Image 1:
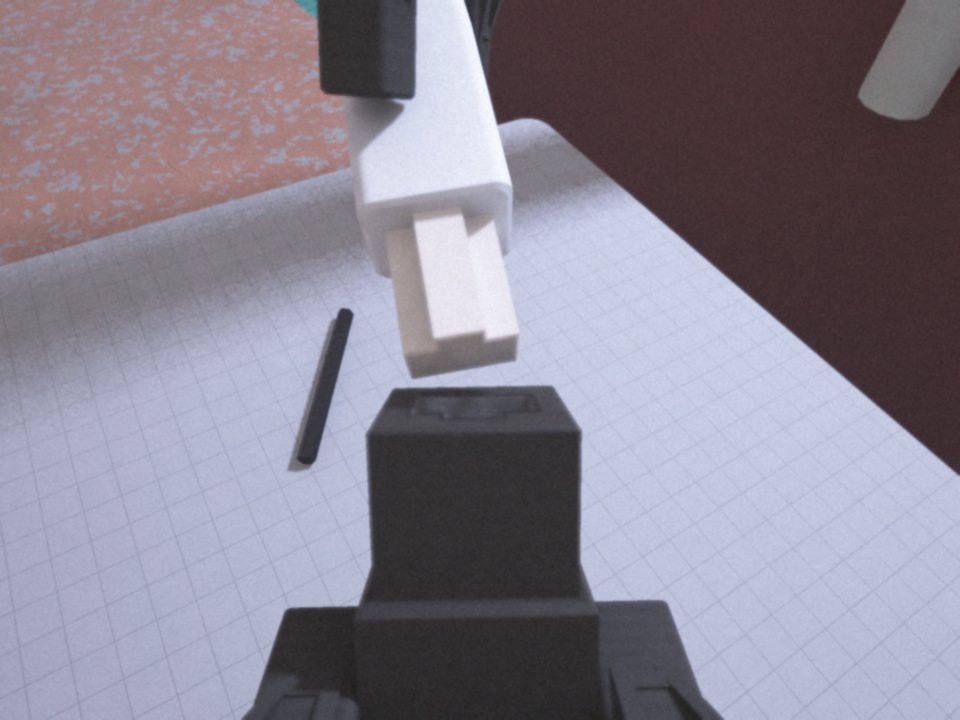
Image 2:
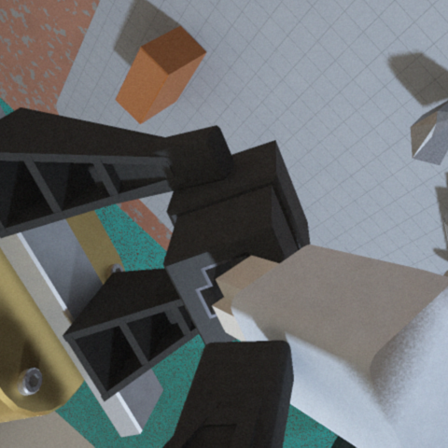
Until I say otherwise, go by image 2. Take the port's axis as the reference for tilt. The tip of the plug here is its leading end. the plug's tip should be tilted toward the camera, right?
yes

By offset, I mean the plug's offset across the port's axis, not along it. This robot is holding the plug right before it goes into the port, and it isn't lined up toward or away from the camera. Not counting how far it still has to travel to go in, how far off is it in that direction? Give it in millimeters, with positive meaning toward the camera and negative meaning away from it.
+1.7 mm

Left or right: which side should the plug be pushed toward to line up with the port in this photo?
left

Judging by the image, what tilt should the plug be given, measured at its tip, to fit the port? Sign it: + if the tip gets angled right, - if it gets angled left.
25°
